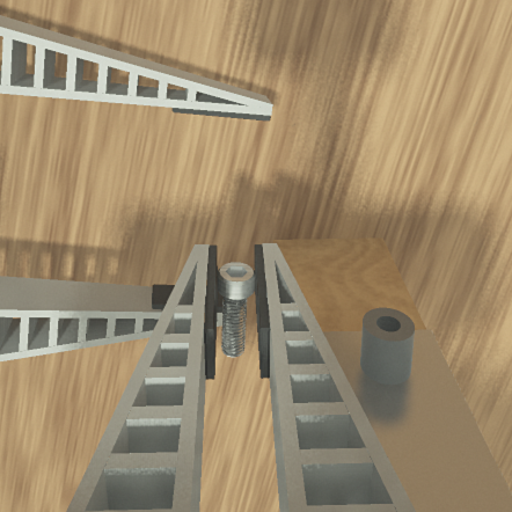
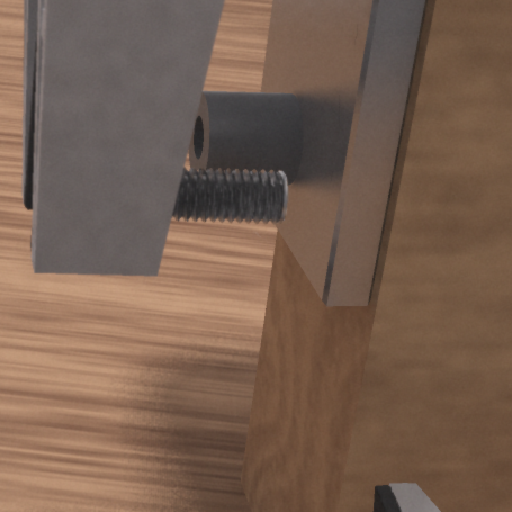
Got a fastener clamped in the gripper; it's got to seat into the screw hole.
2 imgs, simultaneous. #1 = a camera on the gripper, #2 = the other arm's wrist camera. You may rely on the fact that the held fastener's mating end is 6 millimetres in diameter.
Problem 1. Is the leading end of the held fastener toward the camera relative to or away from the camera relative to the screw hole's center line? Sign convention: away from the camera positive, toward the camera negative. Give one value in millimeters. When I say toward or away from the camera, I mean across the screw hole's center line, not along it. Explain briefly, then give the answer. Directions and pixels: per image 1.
Image 1: tip at (233, 349), screw hole at (388, 323)
Image 2: tip at (282, 197), screw hole at (198, 137)
Let g be the gap along the axis, d the offset away from image 1's camera, and s the offset to the right in image 1
s ≈ -39.5 mm
In image 1 it looks -12.3 mm out along the axis: 0.8 g + 0.6 d + 0.09 s = -12.3
In image 2 it looks 6.3 mm across the axis (down is positive): 0.87 d - 0.49 s = 6.3
Solving: g = 0.3 mm, d = -15.0 mm
Final answer: -15.0
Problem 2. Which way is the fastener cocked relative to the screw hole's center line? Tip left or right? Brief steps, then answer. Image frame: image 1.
Tip at (233, 349)
20 mm back along its center line: (236, 280)
If it were straight, that would be at (231, 280)
The difference has a component of 4.3 px right
At about 4.13 px/mm, that's 4.3 / 4.13 = 1.0 mm
Its tail end leans asin(1.0 / 20) = 3° that way, so its tip points left
Final answer: Left
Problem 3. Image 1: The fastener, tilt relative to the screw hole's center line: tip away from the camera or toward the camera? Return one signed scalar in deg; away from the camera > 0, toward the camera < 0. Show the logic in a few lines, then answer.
Tip at (233, 349)
20 mm back along its center line: (236, 280)
If it were straight, that would be at (231, 280)
The difference has a component of 0.4 px away from the camera
At about 2.53 px/mm, that's 0.4 / 2.53 = 0.2 mm
Its tail end leans asin(0.2 / 20) = 1° that way, so its tip points toward the camera
Final answer: -1
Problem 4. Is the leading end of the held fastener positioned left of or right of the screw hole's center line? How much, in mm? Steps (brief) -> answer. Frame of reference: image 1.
Tip at (233, 349), screw hole at (388, 323)
Gap along the axis ≈ 0.3 mm
Pushed straight in, it lands at (233, 350)
Its miss has a component of 154.7 px left
Scale that way ≈ 3.92 px/mm
Offset = 154.7 / 3.92 = 39.5 mm
Final answer: Left, 39.5 mm
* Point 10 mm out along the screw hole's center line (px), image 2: (130, 135)
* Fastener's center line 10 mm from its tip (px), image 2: (190, 194)
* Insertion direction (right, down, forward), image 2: [0.98, 0.01, 0.17]
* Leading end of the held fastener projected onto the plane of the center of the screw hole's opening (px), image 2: (284, 197)
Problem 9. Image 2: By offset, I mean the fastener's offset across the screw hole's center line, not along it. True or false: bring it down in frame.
False
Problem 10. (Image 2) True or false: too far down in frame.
True
